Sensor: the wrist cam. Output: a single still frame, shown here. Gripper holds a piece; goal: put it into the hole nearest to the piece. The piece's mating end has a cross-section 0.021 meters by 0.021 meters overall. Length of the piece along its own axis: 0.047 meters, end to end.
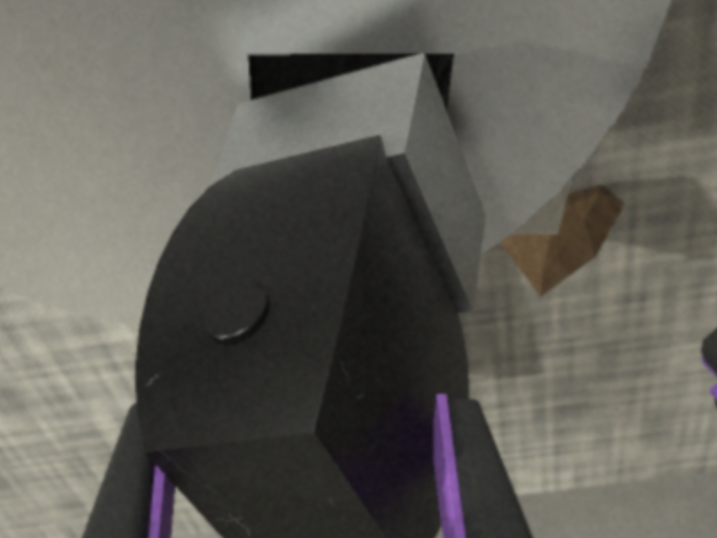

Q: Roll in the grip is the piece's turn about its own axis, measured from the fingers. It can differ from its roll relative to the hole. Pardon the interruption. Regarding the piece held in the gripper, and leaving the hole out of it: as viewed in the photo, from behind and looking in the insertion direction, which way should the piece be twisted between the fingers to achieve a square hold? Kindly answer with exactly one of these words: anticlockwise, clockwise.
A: clockwise

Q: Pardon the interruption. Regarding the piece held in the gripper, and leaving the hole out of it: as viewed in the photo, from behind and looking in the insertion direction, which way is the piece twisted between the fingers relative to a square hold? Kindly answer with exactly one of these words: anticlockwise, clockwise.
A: anticlockwise

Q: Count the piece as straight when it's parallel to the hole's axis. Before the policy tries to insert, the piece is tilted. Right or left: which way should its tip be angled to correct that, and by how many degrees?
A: Left, 11 degrees

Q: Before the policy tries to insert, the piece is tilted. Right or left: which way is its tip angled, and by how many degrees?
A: Right, 11 degrees

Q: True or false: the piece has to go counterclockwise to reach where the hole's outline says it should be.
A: False.

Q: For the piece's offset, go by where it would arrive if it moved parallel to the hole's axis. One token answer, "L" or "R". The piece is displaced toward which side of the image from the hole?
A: R

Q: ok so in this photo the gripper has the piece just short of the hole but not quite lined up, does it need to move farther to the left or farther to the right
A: farther to the left

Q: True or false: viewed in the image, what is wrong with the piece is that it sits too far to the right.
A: True
